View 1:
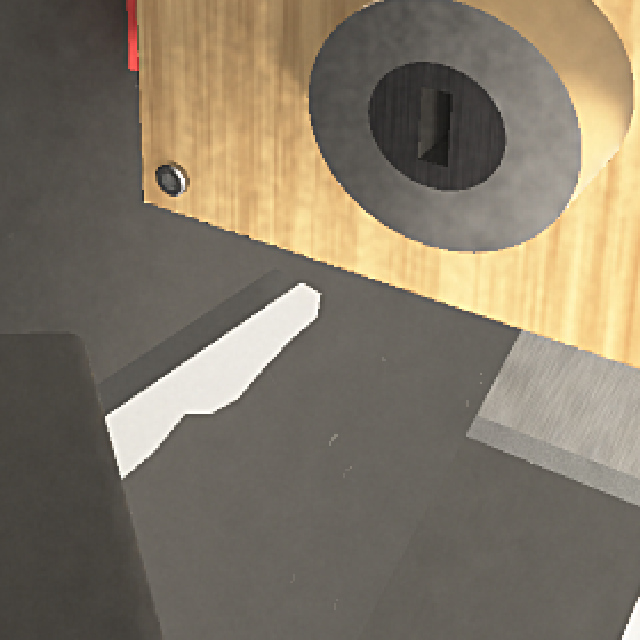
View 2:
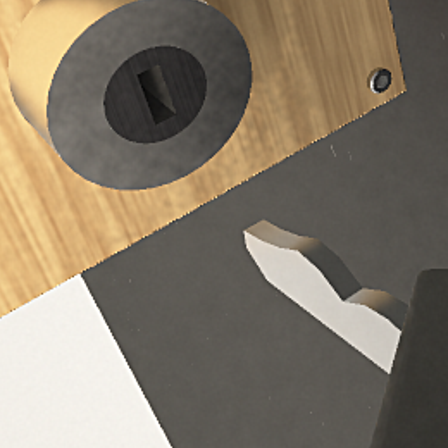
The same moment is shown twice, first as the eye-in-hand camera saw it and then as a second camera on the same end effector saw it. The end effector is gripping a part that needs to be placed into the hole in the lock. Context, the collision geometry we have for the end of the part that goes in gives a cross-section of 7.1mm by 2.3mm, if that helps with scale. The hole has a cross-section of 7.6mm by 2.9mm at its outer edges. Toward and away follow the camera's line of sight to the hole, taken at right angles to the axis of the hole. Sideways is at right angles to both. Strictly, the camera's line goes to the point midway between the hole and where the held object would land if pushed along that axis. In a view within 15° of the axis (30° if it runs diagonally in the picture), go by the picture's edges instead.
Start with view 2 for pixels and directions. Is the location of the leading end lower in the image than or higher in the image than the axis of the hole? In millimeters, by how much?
lower, 4.3 mm
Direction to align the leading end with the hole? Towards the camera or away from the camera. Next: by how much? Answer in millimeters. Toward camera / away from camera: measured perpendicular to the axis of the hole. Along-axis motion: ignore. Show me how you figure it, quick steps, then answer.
View 2: leading end at [255, 233], hole at [157, 95]
View 1: leading end at [305, 298], hole at [434, 126]
Let g be the gap along the axis, d the offset away from view 2's camera, and s the offset downward in view 2
s ≈ 4.3 mm
In view 2 it looks 16.2 mm out along the axis: 0.53 g + 0.84 d - 0.03 s = 16.2
In view 1 it looks 15.6 mm out along the axis: 0.55 g - 0.4 d - 0.74 s = 15.6
Solving: g = 33.1 mm, d = -1.4 mm
Final answer: away, 1.4 mm
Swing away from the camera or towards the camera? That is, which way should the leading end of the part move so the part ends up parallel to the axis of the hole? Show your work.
If it were straight, the part would be seen about 42° from end-on
It's seen about 45° from end-on
Its rear end leans 45 - 42 = 3° away from the camera, so its leading end points towards the camera
Final answer: away
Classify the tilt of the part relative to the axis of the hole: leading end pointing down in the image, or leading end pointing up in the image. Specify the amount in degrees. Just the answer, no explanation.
down, 4°
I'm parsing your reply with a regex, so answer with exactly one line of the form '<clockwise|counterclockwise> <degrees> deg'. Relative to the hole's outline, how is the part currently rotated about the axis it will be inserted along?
clockwise 7 deg
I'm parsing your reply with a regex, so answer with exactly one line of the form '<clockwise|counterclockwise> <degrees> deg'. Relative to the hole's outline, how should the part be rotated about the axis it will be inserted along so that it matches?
counterclockwise 7 deg
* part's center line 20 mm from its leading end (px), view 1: [130, 420]
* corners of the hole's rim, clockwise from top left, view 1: [421, 86], [452, 93], [447, 166], [417, 158]
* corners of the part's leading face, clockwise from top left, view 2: [243, 230], [263, 219], [266, 236], [246, 247]
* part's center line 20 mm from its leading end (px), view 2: [386, 328]
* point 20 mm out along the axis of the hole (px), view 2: [233, 158]
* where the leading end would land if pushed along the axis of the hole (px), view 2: [123, 113]
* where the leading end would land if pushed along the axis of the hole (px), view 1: [483, 135]
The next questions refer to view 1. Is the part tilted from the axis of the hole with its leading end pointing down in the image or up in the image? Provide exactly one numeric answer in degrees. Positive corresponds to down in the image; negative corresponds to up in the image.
+5
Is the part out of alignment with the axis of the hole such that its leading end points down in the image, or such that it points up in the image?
down
